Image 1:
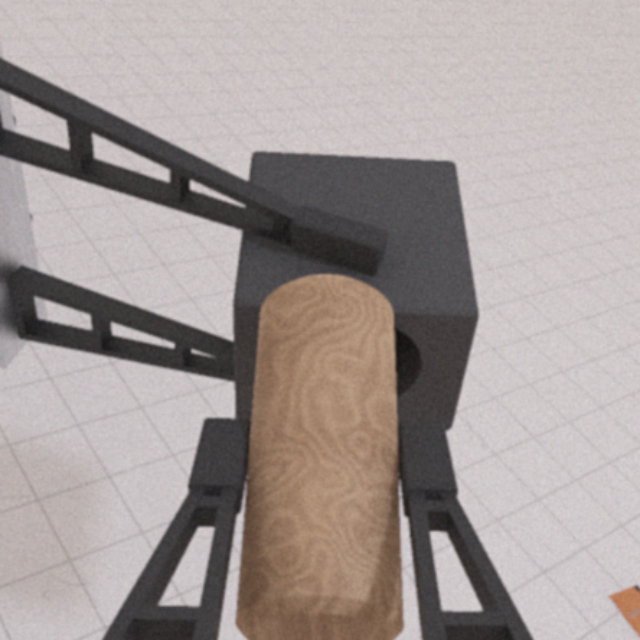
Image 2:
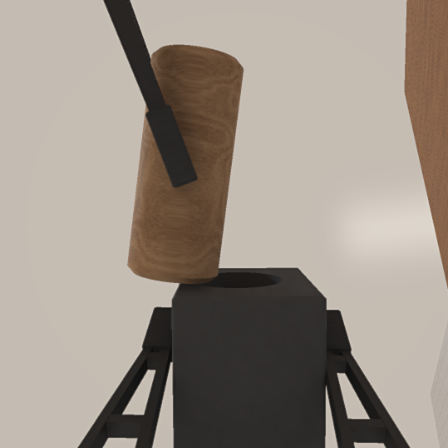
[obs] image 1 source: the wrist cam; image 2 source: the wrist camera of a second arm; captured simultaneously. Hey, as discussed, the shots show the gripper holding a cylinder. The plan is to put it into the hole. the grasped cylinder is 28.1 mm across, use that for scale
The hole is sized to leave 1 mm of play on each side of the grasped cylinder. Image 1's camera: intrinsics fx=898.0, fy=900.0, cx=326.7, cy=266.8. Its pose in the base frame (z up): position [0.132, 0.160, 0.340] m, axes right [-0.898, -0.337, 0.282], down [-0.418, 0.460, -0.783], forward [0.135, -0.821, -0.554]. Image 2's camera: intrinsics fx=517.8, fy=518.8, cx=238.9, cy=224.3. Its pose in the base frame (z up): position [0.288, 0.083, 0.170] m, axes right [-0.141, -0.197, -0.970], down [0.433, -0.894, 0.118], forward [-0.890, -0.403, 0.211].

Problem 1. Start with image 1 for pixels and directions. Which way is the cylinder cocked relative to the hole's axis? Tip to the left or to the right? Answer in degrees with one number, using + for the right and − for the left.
0.4
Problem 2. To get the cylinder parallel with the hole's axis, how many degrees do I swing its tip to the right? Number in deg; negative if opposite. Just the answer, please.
-0.4
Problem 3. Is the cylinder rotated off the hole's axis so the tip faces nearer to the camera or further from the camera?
nearer
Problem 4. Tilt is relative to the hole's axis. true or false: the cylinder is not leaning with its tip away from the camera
true
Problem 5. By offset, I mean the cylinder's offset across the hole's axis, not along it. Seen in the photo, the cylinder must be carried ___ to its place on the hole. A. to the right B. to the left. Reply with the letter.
A
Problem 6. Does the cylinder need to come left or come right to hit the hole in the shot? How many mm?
Right, 7 mm
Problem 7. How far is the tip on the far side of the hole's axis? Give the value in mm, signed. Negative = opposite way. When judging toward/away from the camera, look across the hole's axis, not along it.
-21
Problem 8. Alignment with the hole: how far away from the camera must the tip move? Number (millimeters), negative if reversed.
21
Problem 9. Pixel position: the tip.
(326, 310)
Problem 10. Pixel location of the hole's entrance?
(356, 365)
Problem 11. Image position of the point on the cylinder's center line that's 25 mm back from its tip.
(324, 413)
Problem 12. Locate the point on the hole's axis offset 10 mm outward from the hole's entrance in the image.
(357, 399)
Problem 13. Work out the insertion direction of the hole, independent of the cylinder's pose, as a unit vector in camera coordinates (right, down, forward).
[0.01, -0.68, 0.73]
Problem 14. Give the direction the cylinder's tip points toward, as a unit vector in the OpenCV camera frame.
[0.02, -0.77, 0.64]
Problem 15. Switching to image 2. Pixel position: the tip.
(172, 275)
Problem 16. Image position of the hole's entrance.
(236, 279)
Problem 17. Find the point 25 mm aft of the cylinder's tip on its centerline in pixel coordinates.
(181, 195)
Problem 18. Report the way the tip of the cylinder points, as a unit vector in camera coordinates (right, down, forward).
[-0.13, 0.99, 0.06]
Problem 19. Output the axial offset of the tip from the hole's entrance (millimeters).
3 mm
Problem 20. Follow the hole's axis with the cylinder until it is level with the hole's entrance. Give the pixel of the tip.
(172, 284)
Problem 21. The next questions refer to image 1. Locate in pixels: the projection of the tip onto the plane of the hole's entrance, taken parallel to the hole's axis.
(327, 301)
